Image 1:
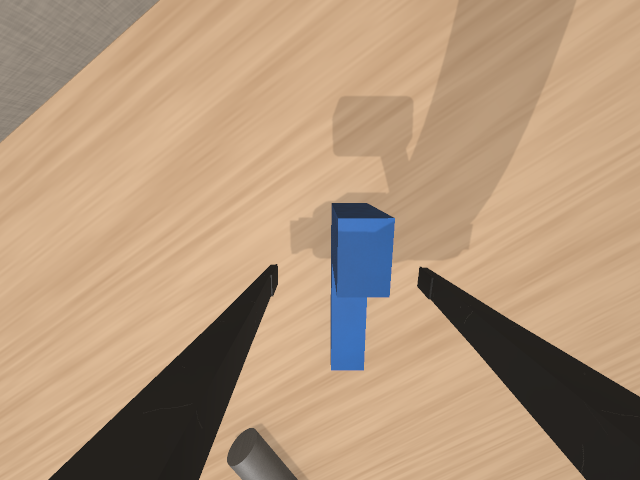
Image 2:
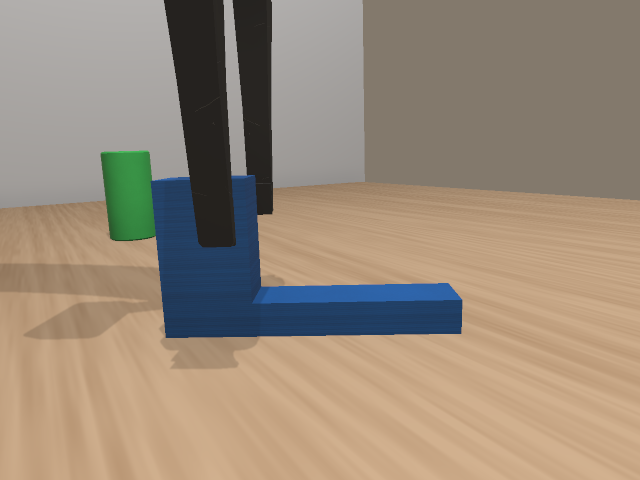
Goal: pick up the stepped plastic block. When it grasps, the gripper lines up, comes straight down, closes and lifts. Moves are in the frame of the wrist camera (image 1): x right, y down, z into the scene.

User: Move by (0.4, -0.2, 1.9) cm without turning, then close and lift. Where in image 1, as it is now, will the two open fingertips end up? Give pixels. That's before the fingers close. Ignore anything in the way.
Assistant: (289, 266) and (413, 268)

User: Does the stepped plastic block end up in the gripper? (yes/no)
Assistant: yes

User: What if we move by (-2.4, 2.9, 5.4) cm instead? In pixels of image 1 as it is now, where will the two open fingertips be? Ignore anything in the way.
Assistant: (259, 301) and (360, 303)

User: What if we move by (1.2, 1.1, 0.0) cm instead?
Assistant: (299, 293) and (439, 295)
